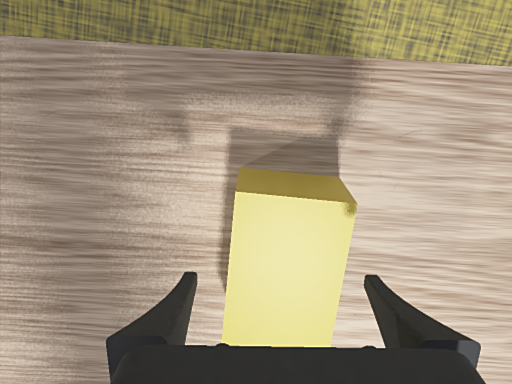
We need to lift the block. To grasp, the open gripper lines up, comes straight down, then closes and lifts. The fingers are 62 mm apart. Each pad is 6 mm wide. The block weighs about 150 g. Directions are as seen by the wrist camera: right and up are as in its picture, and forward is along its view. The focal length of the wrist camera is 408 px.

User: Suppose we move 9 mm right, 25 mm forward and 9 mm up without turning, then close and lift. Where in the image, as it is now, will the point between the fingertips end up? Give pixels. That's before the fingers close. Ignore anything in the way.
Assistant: [298, 245]

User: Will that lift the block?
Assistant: No.
